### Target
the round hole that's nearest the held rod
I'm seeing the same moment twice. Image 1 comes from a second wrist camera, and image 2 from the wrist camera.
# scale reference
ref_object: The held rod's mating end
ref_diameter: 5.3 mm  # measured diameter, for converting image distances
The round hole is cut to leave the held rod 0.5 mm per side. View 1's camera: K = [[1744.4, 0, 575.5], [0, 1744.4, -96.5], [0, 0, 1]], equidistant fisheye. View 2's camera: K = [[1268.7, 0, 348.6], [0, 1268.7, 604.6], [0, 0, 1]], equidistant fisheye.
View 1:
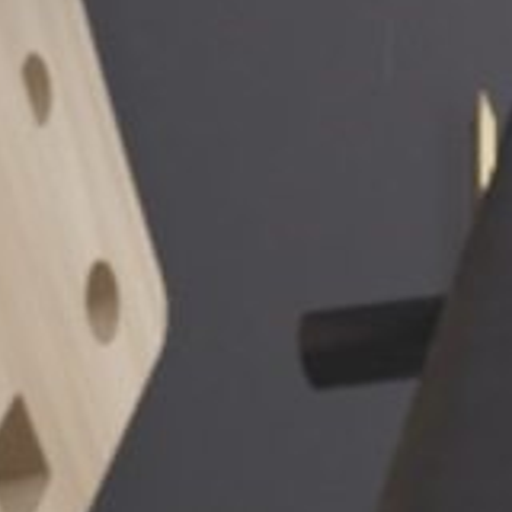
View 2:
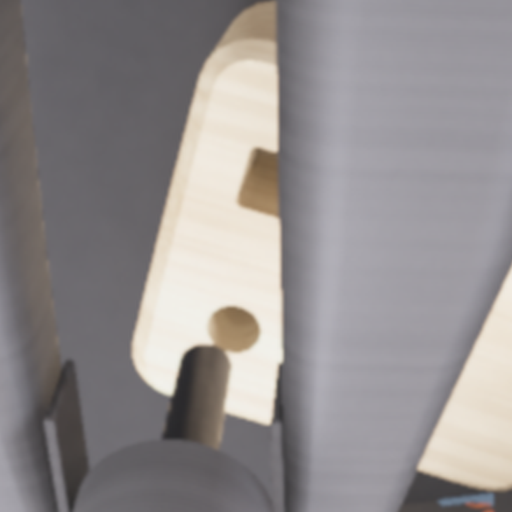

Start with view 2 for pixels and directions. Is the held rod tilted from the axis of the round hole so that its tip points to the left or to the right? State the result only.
left

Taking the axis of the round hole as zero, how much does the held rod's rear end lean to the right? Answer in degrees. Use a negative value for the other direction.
5

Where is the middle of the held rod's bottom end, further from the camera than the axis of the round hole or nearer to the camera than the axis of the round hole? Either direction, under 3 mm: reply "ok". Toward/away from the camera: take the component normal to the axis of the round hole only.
nearer

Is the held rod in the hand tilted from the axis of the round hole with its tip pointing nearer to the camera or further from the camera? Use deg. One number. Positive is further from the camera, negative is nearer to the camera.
0
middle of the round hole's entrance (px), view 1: (102, 302)
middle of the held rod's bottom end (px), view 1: (312, 351)
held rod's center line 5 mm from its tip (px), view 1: (384, 342)
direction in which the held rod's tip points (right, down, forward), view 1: [-0.97, 0.18, 0.14]
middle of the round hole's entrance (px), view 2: (233, 329)
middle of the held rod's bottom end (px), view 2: (205, 365)
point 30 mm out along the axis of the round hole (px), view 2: (179, 490)
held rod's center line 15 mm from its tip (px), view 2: (187, 458)
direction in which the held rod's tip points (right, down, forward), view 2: [0.02, -0.69, 0.72]
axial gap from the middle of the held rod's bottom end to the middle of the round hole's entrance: 16.4 mm
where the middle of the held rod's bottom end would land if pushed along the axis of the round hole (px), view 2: (233, 288)
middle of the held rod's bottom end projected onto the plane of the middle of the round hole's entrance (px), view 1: (86, 358)
